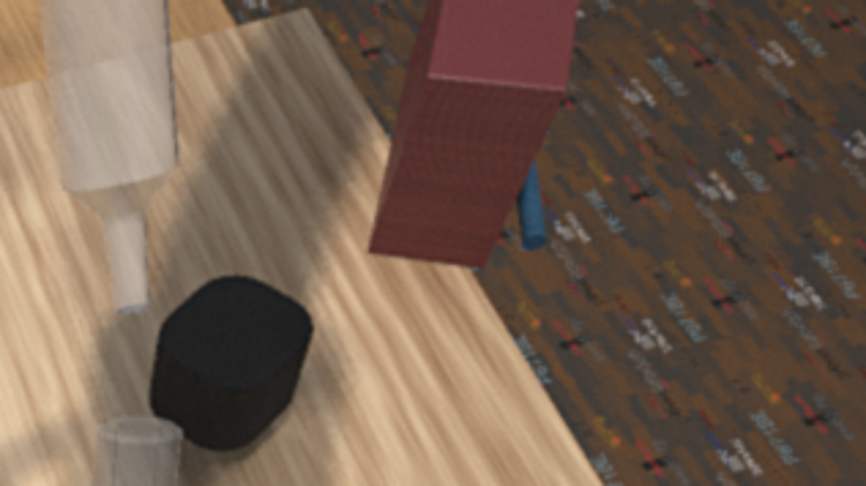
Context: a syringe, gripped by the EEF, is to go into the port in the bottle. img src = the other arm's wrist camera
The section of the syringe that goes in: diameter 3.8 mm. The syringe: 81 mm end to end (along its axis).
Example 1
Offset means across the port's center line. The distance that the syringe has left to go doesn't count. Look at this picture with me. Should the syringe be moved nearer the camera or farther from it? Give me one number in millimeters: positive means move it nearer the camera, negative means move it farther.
-3.2 mm
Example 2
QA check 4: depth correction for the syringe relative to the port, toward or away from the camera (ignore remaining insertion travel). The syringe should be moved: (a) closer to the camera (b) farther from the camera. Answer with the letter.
b
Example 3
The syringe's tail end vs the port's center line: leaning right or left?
Left
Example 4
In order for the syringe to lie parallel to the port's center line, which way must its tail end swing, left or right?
Right
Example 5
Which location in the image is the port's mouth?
[138, 427]
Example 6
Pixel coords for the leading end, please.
[132, 309]
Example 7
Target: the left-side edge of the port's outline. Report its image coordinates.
[117, 426]
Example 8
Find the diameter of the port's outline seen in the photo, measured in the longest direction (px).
44 px
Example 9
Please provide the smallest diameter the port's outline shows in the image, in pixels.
12 px
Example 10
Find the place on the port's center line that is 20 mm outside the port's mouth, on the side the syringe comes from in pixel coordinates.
[158, 209]
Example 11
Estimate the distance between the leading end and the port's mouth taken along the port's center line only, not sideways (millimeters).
11.8 mm
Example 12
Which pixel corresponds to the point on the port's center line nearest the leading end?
[150, 302]
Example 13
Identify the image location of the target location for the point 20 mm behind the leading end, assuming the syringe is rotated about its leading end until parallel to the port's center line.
[152, 63]
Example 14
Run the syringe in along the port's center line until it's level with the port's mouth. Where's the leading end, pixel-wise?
[121, 436]
